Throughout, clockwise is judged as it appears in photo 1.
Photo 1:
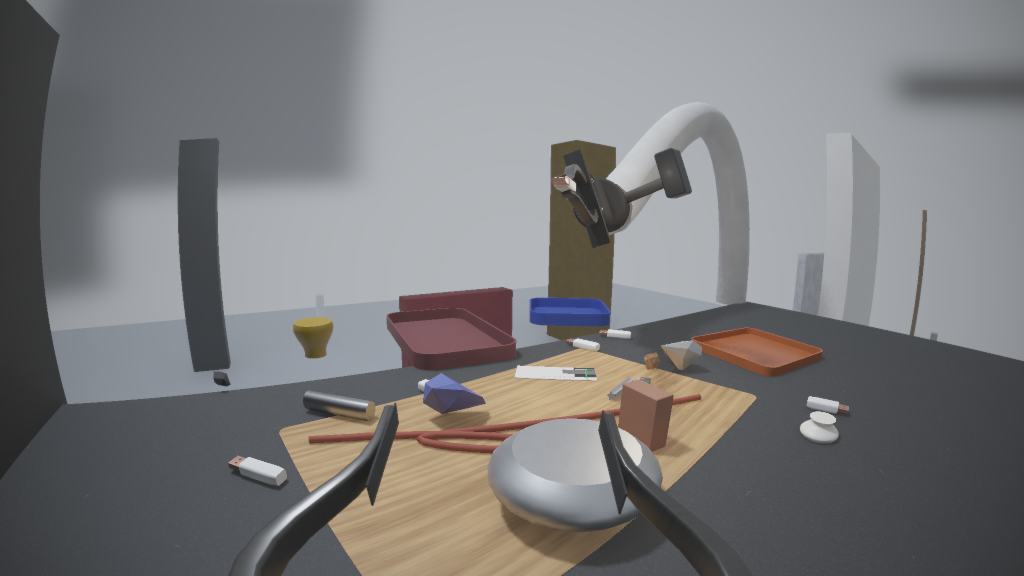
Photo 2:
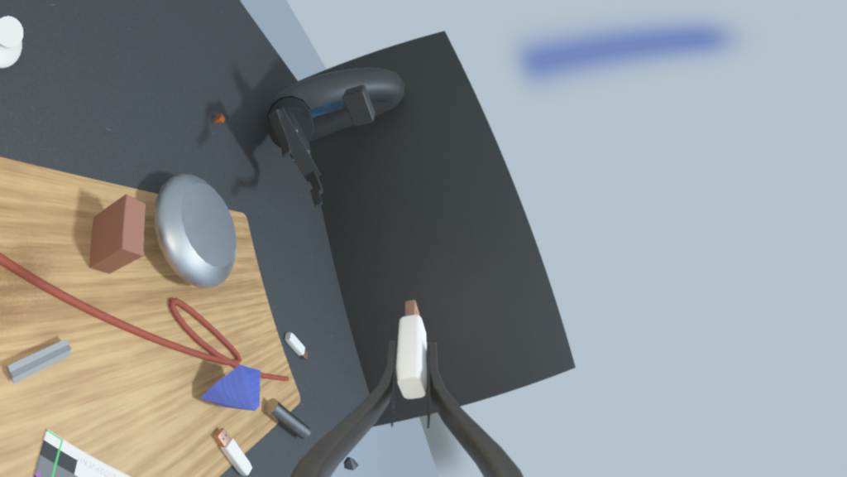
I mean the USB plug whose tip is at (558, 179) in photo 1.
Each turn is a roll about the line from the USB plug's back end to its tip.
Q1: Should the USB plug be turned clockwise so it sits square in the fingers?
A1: no

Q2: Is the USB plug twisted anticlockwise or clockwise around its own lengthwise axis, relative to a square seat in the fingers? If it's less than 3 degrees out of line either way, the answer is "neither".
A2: clockwise
